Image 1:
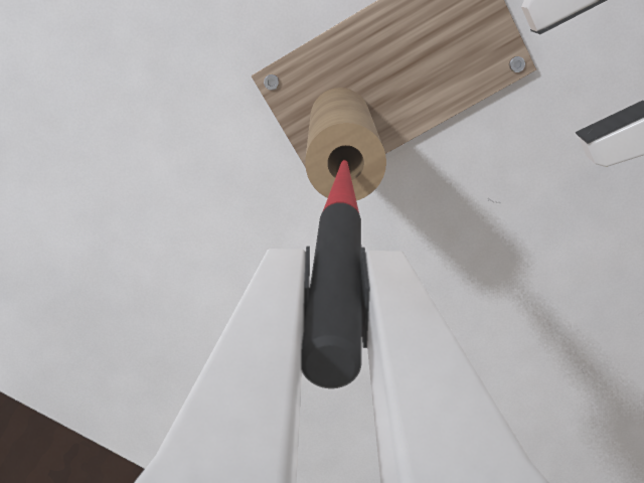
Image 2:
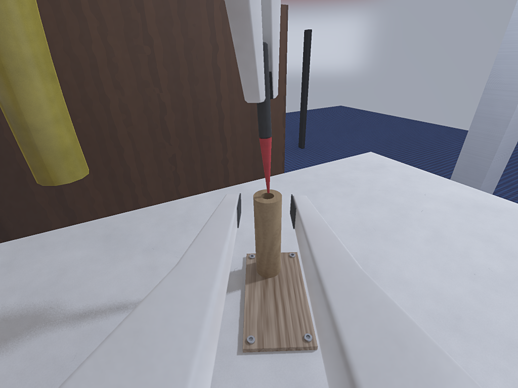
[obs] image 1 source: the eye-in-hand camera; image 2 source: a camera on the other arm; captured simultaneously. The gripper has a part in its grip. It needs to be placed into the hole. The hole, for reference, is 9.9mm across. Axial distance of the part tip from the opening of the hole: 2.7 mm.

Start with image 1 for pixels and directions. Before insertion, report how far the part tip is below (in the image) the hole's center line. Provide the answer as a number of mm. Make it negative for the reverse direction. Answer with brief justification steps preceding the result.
Leading end at [344, 163], hole at [345, 163]
Gap along the axis ≈ 2.7 mm
Pushed straight in, it lands at [344, 161]
Its miss has a component of 2.0 px toward the top of the picture
Scale that way ≈ 3.65 px/mm
Offset = 2.0 / 3.65 = 0.5 mm
So: -0.5

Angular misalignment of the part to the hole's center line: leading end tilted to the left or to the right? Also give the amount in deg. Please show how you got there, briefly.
Leading end at [344, 163]
50 mm back along its center line: [339, 236]
If it were straight, that would be at [351, 219]
The difference has a component of 11.7 px to the left
At about 5.0 px/mm, that's 11.7 / 5.0 = 2.3 mm
Its tail end leans asin(2.3 / 50) = 3° that way, so its leading end points to the right
So: Right, 3°

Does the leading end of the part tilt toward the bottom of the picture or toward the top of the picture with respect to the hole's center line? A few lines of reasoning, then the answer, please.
Leading end at [344, 163]
50 mm back along its center line: [339, 236]
If it were straight, that would be at [351, 219]
The difference has a component of 16.7 px toward the bottom of the picture
At about 4.76 px/mm, that's 16.7 / 4.76 = 3.5 mm
Its tail end leans asin(3.5 / 50) = 4° that way, so its leading end points toward the top of the picture
So: Up
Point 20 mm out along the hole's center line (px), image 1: [348, 181]
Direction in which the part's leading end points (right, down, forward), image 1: [0.05, -0.39, 0.92]
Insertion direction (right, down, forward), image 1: [0.00, -0.33, 0.95]
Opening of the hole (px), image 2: [267, 195]
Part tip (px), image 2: [268, 192]
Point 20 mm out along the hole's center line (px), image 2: [267, 171]
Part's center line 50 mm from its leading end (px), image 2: [264, 124]
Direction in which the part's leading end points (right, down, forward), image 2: [0.06, 0.91, 0.41]
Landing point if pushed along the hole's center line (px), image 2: [268, 195]

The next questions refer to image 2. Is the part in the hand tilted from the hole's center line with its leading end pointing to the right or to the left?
Right

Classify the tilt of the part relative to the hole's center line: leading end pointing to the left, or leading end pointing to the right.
Right

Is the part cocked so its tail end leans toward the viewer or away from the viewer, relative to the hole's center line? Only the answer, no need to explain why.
Away

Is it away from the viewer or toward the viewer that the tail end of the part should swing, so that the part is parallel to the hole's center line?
Toward
